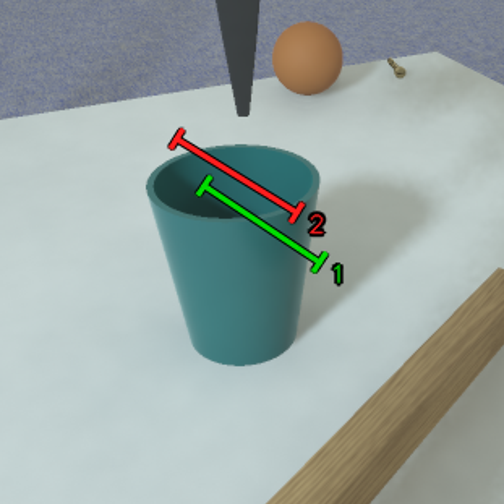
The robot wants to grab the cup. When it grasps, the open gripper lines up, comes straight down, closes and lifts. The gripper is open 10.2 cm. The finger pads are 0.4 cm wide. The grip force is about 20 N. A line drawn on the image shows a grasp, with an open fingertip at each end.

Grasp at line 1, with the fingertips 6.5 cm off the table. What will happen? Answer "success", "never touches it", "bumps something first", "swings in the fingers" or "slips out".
success
